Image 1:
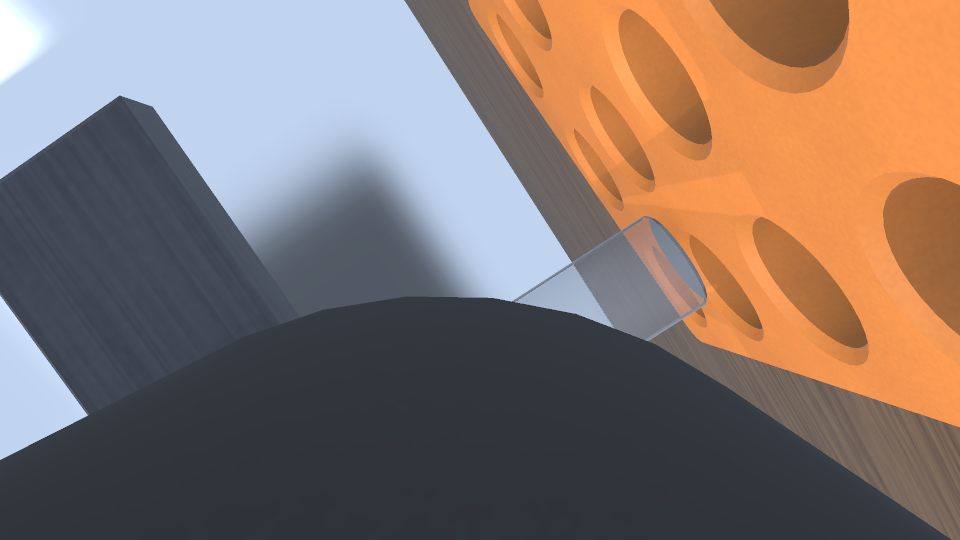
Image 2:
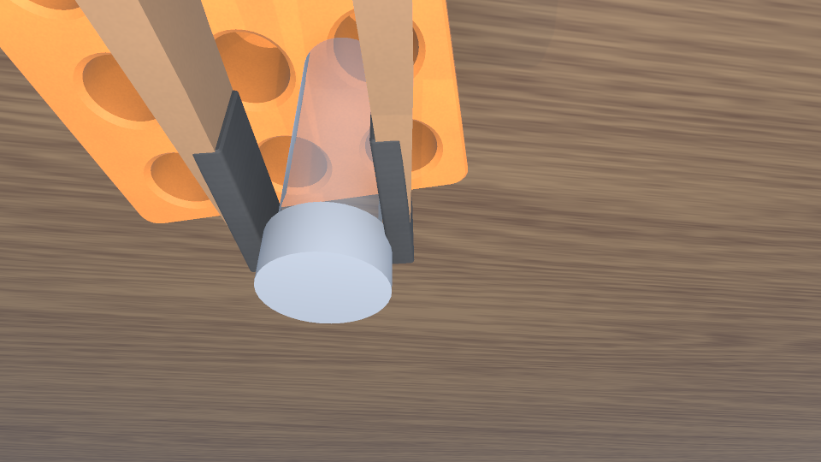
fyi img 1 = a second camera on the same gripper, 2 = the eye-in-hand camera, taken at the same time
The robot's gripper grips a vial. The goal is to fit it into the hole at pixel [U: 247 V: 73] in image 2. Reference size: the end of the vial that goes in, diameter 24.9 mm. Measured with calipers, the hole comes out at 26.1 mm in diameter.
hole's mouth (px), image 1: (615, 138)
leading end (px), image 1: (677, 257)
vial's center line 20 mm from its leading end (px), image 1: (604, 304)
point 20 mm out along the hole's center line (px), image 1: (543, 186)
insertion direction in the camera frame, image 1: [0.83, -0.56, -0.03]
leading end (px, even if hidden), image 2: (345, 71)
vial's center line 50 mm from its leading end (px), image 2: (333, 195)
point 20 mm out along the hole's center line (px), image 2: (235, 114)
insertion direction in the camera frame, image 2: [-0.02, -0.77, 0.64]
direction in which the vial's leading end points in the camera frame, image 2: [-0.01, -0.79, 0.62]
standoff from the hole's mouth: 3 mm
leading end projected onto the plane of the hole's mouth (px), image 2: (346, 65)
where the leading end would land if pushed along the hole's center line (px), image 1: (689, 249)
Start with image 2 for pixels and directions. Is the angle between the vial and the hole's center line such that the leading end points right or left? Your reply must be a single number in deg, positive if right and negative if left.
0
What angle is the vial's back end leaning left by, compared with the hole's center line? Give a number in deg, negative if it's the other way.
0
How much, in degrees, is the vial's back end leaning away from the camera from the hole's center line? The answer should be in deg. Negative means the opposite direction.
2
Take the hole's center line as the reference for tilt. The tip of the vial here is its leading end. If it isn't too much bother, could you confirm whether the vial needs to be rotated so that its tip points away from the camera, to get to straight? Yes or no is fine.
Yes
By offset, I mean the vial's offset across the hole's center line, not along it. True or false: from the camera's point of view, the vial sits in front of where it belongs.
True
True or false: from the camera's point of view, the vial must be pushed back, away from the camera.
True
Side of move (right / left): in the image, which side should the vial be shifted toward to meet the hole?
Left
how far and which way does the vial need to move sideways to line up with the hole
29 mm left
